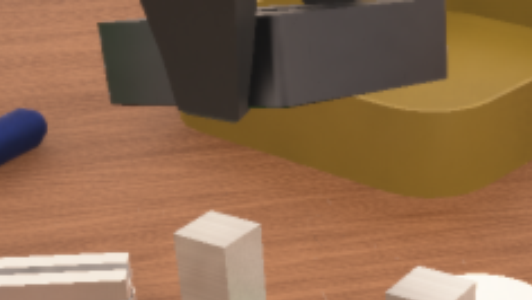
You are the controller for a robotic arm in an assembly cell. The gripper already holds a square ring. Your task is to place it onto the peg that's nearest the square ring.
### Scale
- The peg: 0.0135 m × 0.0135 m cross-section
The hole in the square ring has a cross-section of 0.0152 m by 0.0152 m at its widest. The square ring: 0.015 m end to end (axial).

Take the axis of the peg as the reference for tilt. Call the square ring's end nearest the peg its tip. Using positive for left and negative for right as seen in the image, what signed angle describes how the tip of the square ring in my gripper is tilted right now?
-2.1°
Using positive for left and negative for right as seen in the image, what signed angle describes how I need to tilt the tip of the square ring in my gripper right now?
2.1°
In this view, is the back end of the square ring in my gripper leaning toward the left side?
Yes
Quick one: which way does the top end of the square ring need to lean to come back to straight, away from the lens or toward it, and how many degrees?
Toward the lens, 14.0°
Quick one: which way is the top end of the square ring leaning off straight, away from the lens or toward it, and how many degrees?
Away from the lens, 14.0°
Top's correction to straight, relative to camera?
14.0° toward the camera.
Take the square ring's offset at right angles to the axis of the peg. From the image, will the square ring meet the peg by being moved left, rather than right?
Yes
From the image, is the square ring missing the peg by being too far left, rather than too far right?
No
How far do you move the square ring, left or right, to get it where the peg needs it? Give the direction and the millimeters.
15.5 mm left
